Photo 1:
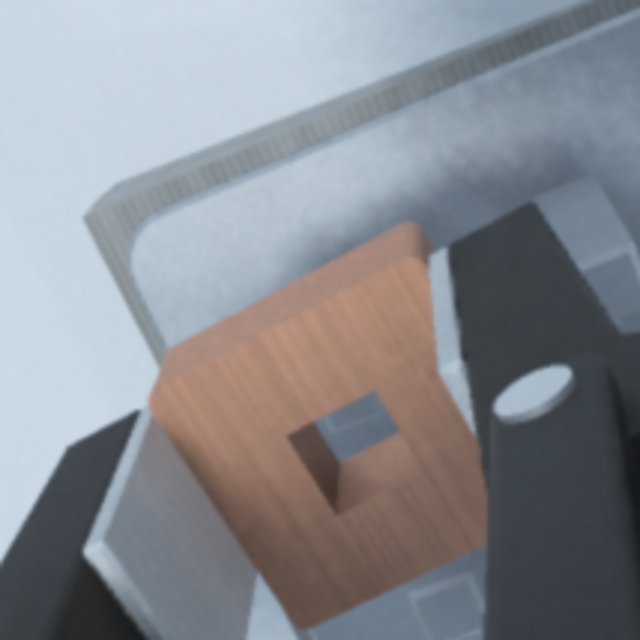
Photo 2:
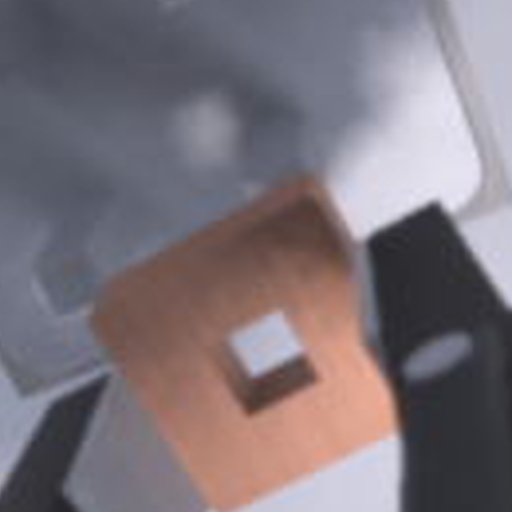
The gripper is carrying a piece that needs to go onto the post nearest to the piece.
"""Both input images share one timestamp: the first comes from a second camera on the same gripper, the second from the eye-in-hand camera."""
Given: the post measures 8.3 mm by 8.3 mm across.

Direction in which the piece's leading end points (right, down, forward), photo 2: [0.00, -0.40, 0.92]
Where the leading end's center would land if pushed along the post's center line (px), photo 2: [273, 261]
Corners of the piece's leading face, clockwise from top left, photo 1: [160, 352], [415, 215], [548, 456], [305, 574]
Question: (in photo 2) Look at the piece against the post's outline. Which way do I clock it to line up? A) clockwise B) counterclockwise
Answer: A
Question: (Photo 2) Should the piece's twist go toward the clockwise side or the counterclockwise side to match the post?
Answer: clockwise
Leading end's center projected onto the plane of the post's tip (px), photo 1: [362, 323]
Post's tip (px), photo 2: [283, 200]
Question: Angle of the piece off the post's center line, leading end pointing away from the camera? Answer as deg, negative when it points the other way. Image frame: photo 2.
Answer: 1
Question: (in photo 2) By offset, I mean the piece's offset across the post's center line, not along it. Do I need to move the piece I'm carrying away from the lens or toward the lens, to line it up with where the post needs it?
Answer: I need to move it toward the lens.
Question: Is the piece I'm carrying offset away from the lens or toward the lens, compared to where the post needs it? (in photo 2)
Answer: It's offset away from the lens.
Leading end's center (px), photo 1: [357, 404]
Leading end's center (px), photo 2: [267, 327]
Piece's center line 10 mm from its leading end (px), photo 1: [355, 448]
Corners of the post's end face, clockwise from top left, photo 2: [248, 186], [297, 165], [318, 213], [270, 233]
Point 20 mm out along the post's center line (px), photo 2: [279, 246]
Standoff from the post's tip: 23.9 mm
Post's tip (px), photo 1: [350, 392]
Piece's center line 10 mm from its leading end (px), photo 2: [263, 361]
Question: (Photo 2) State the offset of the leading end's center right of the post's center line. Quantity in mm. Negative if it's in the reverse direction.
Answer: -0.6
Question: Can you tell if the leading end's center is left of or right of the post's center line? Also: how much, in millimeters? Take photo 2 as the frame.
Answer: 0.6 mm left
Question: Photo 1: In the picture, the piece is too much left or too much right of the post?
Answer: Too much right
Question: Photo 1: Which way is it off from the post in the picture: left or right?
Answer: Right
